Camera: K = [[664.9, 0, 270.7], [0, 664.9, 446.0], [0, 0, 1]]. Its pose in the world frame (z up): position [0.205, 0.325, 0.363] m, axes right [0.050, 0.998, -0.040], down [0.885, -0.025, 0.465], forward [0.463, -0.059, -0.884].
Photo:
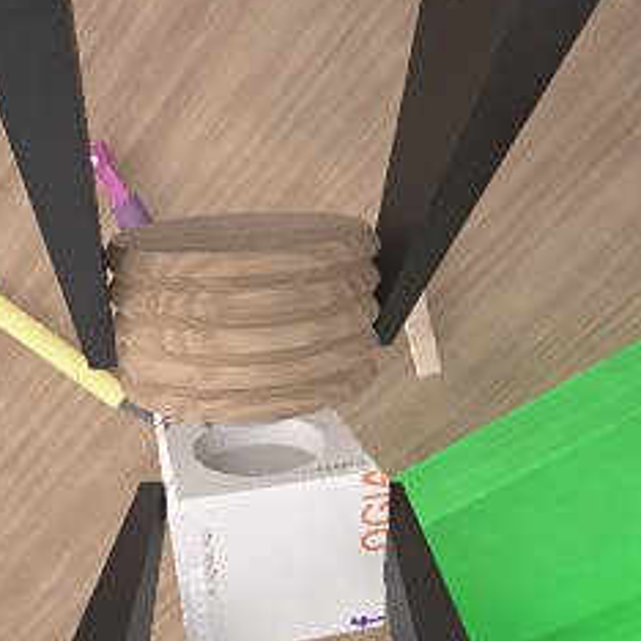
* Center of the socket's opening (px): (258, 443)
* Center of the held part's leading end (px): (251, 402)
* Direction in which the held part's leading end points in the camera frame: [0.05, 0.89, 0.44]
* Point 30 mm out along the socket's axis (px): (250, 322)
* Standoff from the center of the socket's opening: 11.2 mm
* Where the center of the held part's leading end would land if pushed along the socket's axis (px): (254, 445)

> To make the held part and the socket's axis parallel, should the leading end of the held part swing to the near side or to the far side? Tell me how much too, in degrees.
0°

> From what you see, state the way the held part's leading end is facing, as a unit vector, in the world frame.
[1.00, 0.00, 0.02]

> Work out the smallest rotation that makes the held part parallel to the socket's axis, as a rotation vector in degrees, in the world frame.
[0, 0, 0]

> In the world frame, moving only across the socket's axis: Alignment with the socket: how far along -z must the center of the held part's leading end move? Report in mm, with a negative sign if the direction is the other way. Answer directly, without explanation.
0.9

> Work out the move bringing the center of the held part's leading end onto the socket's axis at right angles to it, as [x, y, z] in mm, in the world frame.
[0.0, 1.0, -0.9]
